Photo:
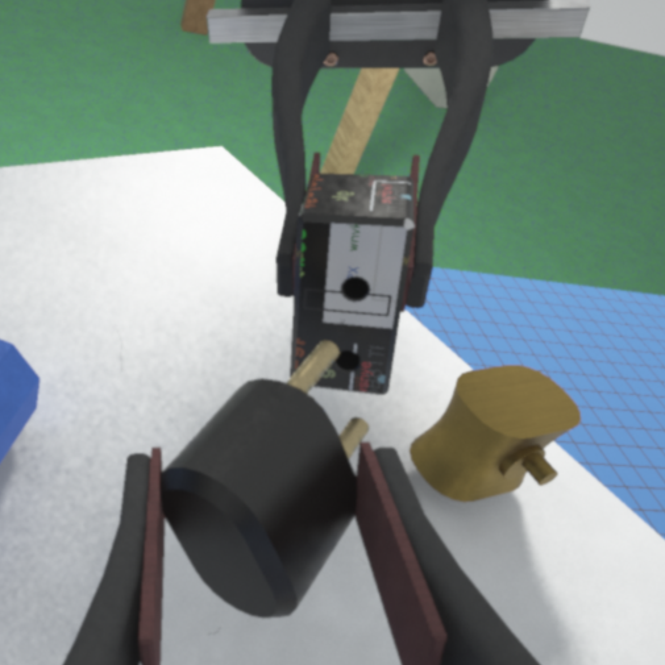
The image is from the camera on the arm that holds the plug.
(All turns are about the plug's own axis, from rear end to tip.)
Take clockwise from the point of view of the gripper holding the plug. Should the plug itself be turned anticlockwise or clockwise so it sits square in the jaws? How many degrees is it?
28° clockwise

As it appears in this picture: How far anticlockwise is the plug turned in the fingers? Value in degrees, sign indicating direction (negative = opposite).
+28
